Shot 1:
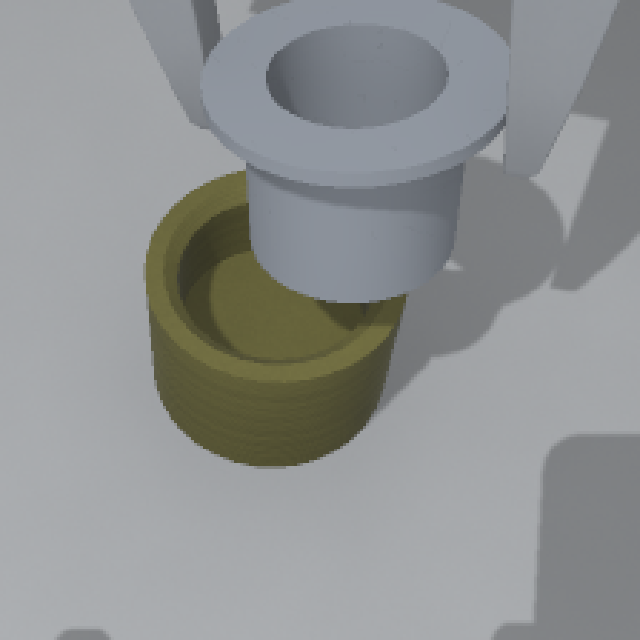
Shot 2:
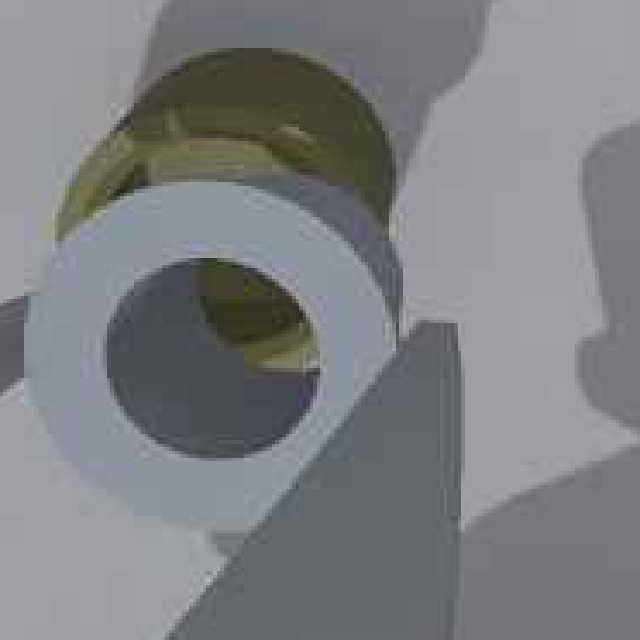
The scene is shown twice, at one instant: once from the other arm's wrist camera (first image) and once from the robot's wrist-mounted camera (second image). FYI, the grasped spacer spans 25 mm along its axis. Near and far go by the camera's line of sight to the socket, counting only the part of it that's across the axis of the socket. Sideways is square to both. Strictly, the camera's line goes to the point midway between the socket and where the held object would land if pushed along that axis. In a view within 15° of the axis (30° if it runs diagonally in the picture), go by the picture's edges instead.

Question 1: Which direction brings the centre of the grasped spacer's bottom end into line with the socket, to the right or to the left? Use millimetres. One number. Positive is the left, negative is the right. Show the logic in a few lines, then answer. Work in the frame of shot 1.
Leading end at (351, 230), socket at (275, 268)
Gap along the axis ≈ 12.5 mm
Pushed straight in, it lands at (342, 284)
Its miss has a component of 68.6 px to the right
Scale that way ≈ 6.94 px/mm
Offset = 68.6 / 6.94 = 9.9 mm
So: 9.9
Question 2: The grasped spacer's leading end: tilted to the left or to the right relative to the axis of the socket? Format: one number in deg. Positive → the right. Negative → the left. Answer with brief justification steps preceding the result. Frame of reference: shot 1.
Leading end at (351, 230)
20 mm back along its center line: (354, 107)
If it were straight, that would be at (368, 126)
The difference has a component of 15.6 px to the left
At about 8.44 px/mm, that's 15.6 / 8.44 = 1.8 mm
Its back end leans asin(1.8 / 20) = 5° that way, so its leading end points to the right
So: 5
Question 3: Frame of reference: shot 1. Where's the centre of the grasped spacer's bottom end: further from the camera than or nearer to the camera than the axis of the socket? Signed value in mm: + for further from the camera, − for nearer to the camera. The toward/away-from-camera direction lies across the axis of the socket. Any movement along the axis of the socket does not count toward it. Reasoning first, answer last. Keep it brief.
Shot 1: leading end at (351, 230), socket at (275, 268)
Shot 2: leading end at (287, 285), socket at (220, 251)
Let g be the gap along the axis, d the offset away from shot 1's camera, and s the offset to the right in shot 1
s ≈ 9.9 mm
In shot 1 it looks 5.7 mm out along the axis: 0.59 g + 0.81 d - 0.04 s = 5.7
In shot 2 it looks 0.7 mm out along the axis: 0.44 g - 0.67 d - 0.59 s = 0.7
Solving: g = 12.5 mm, d = -1.6 mm
So: -1.6
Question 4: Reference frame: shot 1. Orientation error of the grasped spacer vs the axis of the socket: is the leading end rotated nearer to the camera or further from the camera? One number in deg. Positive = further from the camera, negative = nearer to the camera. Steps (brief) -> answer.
If it were straight, the grasped spacer would be seen about 38° from end-on
It's seen about 48° from end-on
Its back end leans 48 - 38 = 10° further from the camera, so its leading end points nearer to the camera
So: -10
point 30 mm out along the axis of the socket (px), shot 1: (285, 124)
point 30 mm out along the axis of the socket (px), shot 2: (161, 368)
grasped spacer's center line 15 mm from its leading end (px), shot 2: (245, 327)
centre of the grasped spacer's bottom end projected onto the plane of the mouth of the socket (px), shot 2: (303, 243)
